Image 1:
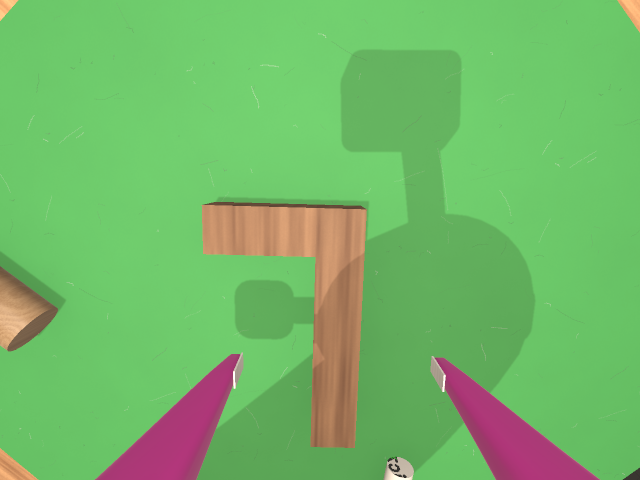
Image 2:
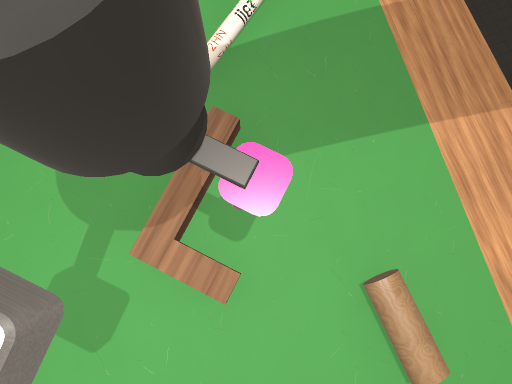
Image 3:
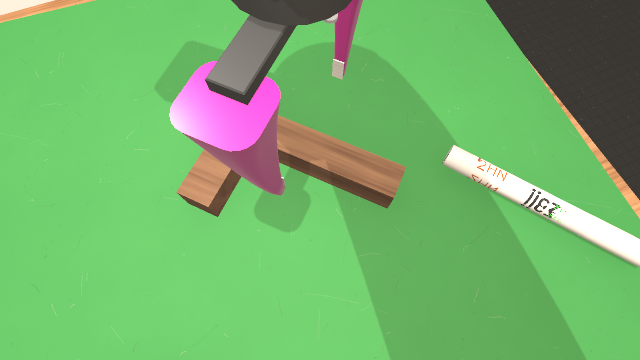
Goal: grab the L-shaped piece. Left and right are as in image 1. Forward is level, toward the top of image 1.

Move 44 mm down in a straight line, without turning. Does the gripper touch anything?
No
